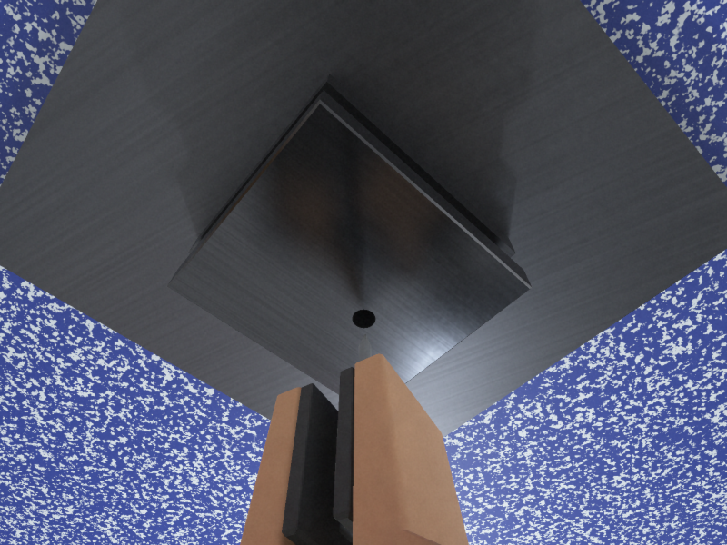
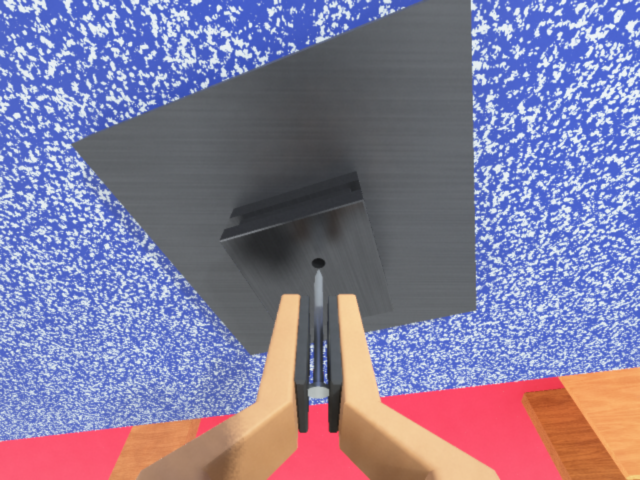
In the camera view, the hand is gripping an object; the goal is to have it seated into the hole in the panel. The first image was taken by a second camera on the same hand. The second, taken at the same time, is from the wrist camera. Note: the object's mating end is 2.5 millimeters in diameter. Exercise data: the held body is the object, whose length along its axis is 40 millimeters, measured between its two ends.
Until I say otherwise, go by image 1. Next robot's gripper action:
It's lined up and straight, so guide it straight in.
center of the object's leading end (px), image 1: x=365, y=334
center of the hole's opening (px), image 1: x=363, y=318
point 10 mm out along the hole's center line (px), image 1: x=362, y=352
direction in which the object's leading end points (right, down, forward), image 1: [0.02, -0.54, 0.84]
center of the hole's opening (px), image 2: x=318, y=263
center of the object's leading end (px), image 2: x=318, y=269
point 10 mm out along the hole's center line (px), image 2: x=318, y=284
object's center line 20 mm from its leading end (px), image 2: x=318, y=319
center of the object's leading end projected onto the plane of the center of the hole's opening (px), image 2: x=318, y=261
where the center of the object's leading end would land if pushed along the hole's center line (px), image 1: x=365, y=321
